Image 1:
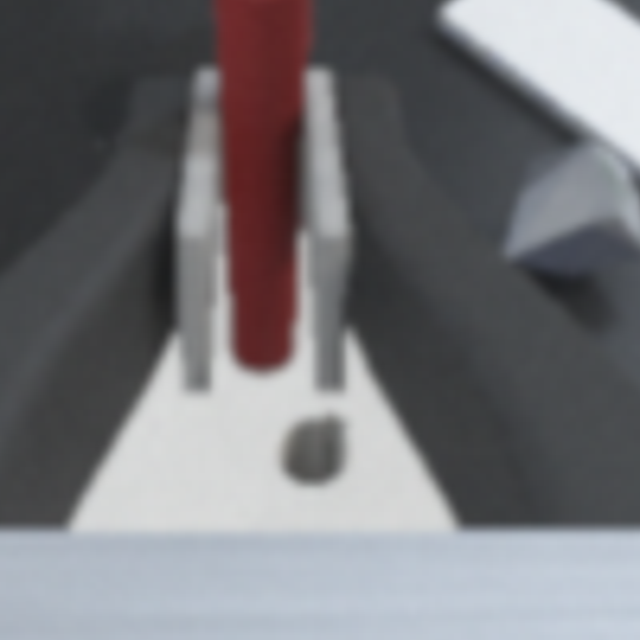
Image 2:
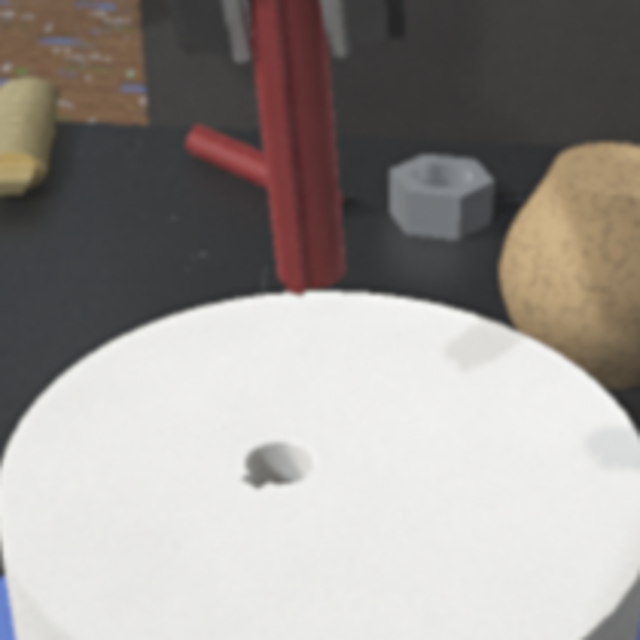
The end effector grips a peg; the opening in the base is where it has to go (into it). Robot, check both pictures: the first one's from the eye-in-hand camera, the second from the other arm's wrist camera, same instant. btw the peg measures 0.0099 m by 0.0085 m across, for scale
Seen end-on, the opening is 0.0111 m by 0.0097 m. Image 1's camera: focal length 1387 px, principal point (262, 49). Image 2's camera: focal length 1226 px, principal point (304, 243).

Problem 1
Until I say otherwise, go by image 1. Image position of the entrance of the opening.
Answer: (312, 452)

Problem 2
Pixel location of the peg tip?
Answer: (262, 347)

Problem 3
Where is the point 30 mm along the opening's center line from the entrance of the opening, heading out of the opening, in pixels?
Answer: (301, 350)

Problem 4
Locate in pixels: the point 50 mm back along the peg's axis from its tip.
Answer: (262, 62)

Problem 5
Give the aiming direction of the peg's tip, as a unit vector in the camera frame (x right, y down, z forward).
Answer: [0.00, 0.69, 0.72]

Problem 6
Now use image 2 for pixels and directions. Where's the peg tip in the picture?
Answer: (312, 274)

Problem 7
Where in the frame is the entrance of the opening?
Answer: (280, 461)

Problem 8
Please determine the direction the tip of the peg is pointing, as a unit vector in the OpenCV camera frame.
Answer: [0.08, 0.84, 0.53]

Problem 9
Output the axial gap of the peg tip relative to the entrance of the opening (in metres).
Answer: 0.030 m

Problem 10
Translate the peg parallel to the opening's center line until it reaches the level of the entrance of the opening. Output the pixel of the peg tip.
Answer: (313, 464)

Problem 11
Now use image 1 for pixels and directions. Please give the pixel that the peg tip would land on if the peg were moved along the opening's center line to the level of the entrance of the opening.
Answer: (278, 449)

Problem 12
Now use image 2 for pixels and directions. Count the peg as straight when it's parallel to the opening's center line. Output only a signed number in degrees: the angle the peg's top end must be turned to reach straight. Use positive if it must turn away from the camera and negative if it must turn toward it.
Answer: 4

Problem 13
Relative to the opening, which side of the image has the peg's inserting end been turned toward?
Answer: Right

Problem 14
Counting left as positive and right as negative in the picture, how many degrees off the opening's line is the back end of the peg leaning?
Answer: 4°

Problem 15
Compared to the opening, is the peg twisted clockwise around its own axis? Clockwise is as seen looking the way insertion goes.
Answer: no

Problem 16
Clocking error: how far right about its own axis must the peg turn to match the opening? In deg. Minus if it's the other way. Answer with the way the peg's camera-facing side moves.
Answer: -19

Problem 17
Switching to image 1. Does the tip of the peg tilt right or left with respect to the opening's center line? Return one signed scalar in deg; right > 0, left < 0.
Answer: -5

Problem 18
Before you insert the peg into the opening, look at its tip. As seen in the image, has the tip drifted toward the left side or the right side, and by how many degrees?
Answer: The left side, 5 degrees
